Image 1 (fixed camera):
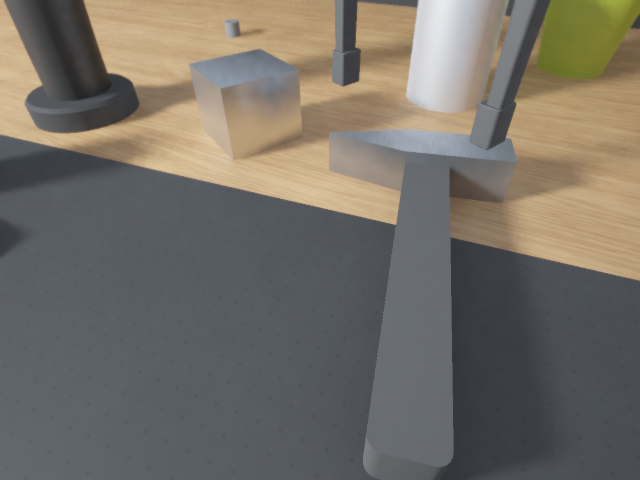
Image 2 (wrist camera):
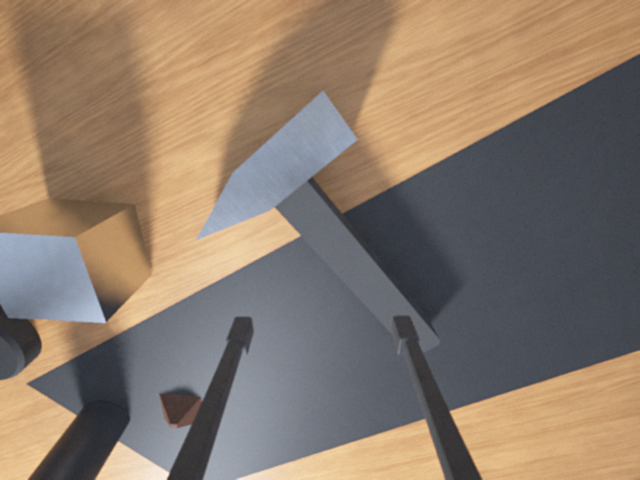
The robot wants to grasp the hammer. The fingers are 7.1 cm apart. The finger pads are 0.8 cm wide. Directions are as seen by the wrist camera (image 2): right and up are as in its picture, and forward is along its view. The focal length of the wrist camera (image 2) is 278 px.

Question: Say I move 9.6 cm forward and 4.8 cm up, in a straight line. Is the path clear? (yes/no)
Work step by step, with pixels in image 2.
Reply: Path of the gripper's tip: (322, 324) to (321, 233)
Height above the table: 8.0 cm to -2.8 cm
After 5.8 cm, a finger hits the hammer at (373, 270).
Answer: no
